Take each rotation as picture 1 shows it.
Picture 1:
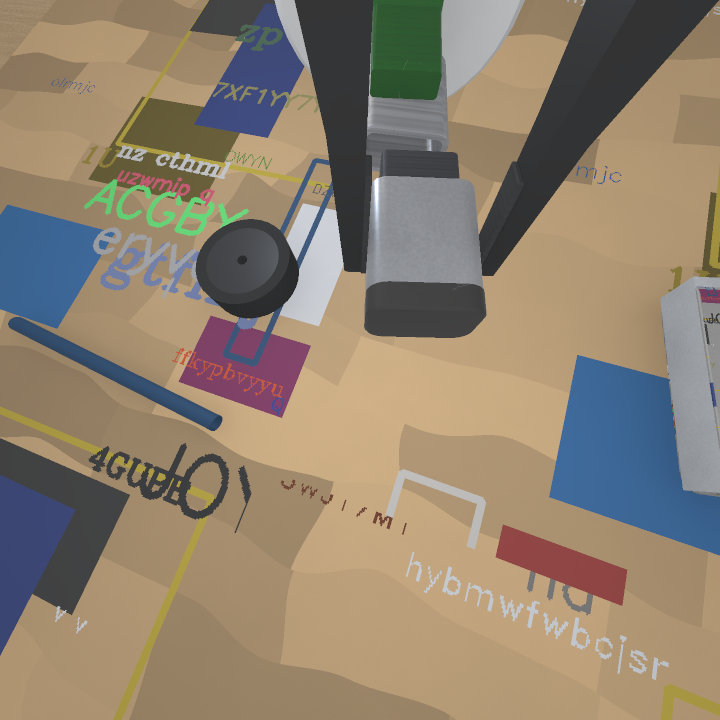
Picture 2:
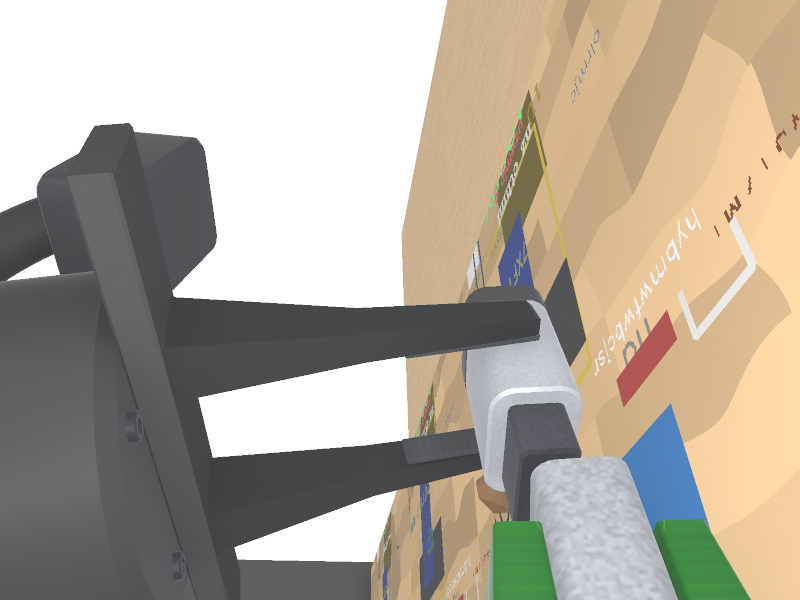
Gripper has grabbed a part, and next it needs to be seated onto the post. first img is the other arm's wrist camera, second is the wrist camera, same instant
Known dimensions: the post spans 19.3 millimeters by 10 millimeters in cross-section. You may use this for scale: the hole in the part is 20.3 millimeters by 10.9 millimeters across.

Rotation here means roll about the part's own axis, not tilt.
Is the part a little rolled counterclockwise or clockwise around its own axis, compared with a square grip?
Clockwise
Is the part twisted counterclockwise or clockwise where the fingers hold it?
Clockwise
